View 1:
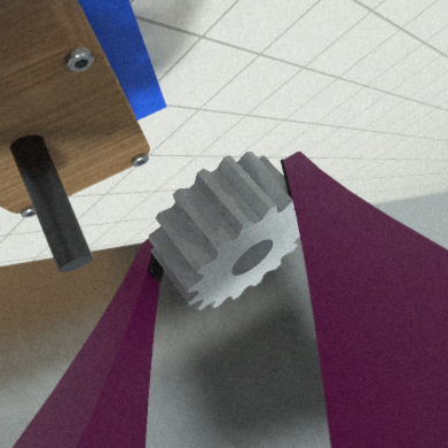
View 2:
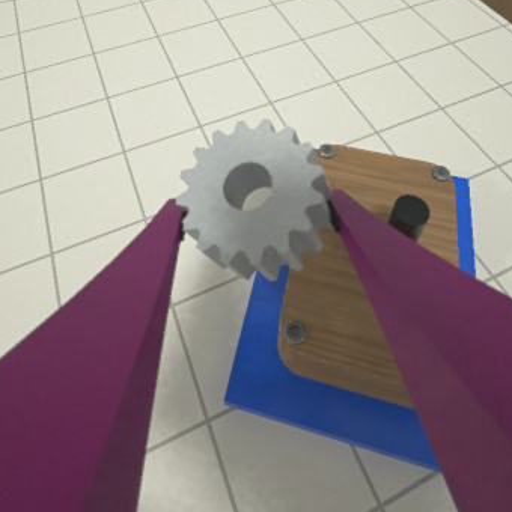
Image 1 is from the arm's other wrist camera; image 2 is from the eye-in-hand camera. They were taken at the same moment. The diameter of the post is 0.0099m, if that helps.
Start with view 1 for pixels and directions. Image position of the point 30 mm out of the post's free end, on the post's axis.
[118, 366]

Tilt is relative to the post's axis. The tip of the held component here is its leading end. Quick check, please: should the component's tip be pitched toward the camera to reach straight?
Yes

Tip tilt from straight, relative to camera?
14.6° away from the camera.

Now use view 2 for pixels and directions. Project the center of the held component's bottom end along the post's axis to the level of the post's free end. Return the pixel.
[263, 220]

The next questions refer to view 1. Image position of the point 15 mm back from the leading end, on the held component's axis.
[248, 252]

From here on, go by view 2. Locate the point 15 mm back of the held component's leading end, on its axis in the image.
[249, 188]

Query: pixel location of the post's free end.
[412, 209]

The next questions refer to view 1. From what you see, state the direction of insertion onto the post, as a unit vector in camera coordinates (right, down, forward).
[-0.43, -0.88, 0.22]

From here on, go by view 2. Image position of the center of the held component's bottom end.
[264, 209]

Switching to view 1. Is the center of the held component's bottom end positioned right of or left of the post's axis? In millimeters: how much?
right, 38.1 mm

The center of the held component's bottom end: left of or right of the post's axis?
right

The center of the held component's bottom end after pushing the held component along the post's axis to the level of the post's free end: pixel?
[202, 189]

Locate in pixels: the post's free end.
[76, 264]

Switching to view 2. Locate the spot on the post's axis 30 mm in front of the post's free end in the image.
[441, 144]

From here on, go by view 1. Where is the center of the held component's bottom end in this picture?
[212, 209]

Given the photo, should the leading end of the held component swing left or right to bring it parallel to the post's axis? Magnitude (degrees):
right, 10.6°

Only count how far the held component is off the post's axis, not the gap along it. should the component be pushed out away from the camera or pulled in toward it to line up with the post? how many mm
pushed out away from the camera, 17.5 mm

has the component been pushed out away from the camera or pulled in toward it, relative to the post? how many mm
pulled in toward the camera, 17.5 mm

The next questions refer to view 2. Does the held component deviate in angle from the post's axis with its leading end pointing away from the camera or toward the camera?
away

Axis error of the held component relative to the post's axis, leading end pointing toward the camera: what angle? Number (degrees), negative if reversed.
-14.4
